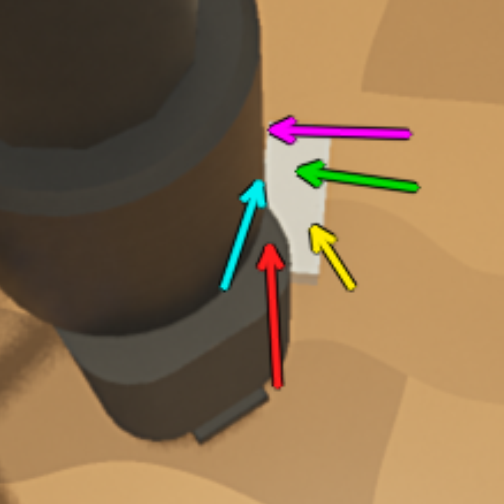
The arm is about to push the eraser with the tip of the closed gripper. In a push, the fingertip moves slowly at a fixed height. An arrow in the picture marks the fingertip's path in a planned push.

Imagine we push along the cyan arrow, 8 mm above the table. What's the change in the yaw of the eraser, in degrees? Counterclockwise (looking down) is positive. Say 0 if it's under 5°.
0
